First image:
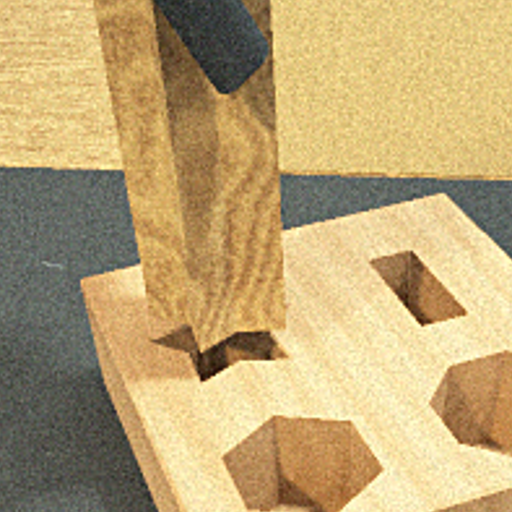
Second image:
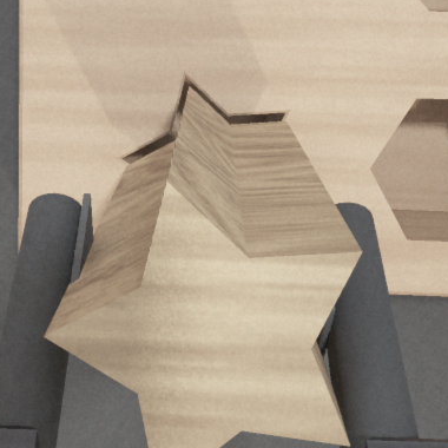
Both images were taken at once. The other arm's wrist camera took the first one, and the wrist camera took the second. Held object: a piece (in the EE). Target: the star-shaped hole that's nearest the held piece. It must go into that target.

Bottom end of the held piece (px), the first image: [224, 309]
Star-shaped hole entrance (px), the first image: [226, 334]
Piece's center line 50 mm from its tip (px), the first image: [202, 105]
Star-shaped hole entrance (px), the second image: [210, 162]
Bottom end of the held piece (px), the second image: [213, 169]
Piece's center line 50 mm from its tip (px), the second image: [214, 227]
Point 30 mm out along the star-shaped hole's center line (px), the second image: [210, 190]
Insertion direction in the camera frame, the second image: [0.03, -0.13, 0.99]
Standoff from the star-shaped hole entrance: 8 mm
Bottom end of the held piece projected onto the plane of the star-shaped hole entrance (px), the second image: [213, 162]
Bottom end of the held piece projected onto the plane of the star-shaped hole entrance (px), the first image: [227, 336]

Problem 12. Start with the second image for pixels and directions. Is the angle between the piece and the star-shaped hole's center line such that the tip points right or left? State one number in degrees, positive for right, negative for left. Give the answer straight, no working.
0

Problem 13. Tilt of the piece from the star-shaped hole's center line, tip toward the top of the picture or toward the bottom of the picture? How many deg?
0 degrees

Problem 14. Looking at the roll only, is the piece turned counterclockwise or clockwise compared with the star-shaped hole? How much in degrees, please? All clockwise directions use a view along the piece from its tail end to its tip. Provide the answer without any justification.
0 degrees
